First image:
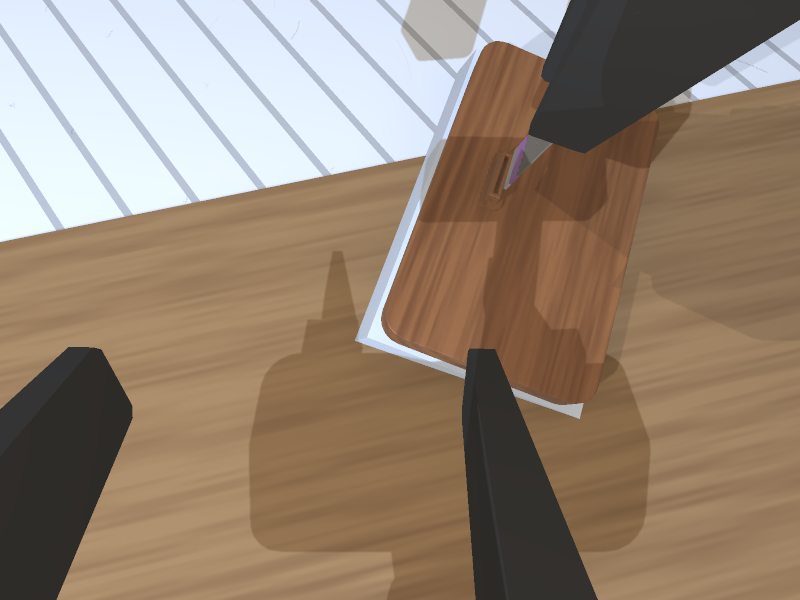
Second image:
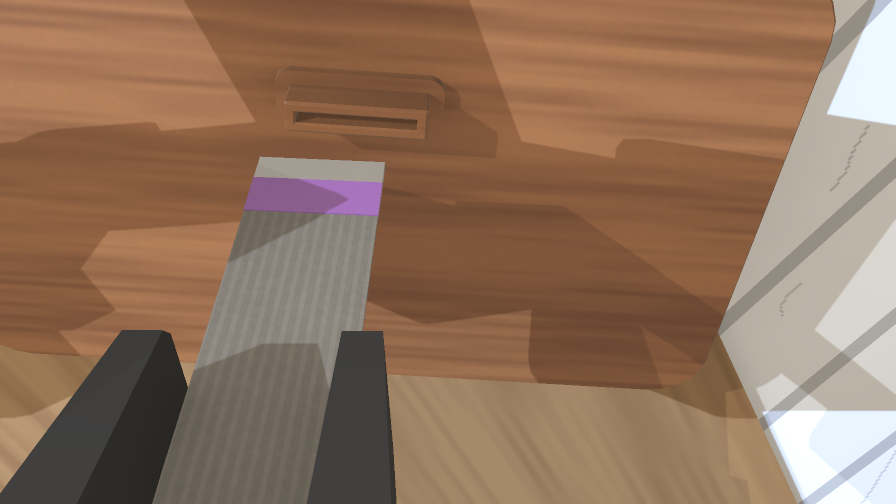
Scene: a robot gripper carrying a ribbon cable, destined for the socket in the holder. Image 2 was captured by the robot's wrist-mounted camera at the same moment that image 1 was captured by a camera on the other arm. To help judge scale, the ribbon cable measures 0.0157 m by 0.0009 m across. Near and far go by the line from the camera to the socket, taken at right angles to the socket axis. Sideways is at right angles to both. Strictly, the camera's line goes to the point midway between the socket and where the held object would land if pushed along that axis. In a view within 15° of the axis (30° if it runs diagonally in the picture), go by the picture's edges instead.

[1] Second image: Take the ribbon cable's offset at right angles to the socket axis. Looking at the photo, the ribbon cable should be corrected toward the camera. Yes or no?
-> Yes
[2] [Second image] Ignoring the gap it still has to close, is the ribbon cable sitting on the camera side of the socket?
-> No
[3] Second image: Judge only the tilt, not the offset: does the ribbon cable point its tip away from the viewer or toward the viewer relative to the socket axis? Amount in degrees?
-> 4 deg toward
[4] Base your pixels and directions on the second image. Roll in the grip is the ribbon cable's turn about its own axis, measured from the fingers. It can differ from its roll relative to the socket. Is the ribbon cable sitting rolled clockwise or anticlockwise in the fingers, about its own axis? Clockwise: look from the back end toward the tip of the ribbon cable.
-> clockwise
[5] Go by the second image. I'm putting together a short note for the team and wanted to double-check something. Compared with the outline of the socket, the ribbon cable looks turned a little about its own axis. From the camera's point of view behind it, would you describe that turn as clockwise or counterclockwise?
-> Counterclockwise
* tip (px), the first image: [510, 169]
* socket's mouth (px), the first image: [502, 174]
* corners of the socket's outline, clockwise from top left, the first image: [506, 154], [510, 156], [497, 193], [493, 192]
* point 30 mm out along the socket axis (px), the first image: [536, 127]
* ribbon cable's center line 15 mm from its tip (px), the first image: [530, 148]
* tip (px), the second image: [322, 162]
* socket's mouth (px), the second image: [356, 122]
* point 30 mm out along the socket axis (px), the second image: [327, 269]
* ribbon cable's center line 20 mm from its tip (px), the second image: [297, 276]
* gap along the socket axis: 9.4 mm
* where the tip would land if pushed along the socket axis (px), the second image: [332, 123]
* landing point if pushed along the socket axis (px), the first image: [500, 182]
